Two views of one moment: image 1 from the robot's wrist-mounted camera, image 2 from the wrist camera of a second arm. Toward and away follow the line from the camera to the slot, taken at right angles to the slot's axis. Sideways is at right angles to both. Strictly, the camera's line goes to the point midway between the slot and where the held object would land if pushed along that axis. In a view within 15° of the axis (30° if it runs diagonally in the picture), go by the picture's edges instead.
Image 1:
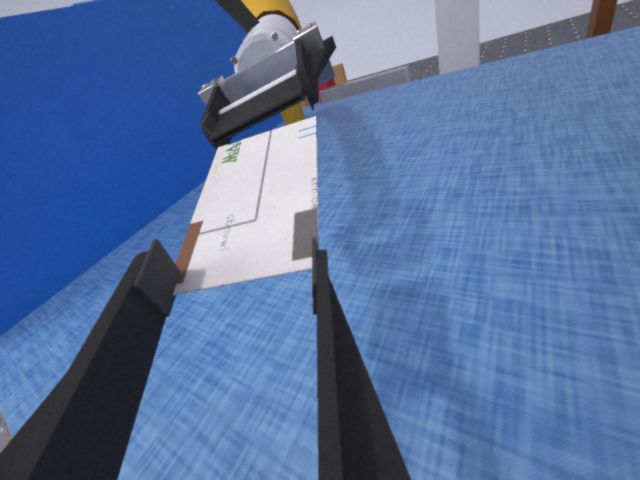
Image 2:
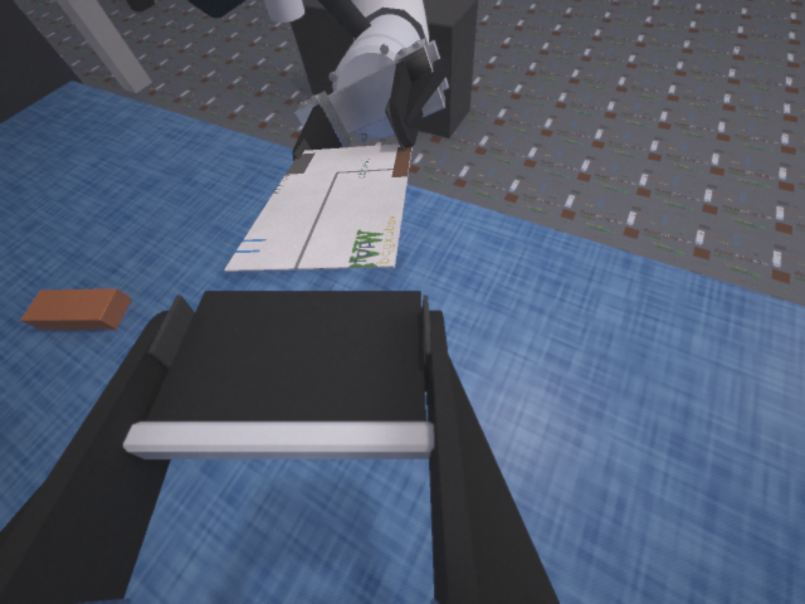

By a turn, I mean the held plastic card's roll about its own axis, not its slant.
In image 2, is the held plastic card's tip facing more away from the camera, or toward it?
Toward
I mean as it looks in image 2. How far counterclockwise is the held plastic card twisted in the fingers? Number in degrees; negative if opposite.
-18
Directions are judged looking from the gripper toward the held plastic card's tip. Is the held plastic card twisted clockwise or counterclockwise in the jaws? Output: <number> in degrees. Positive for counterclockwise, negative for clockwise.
+18
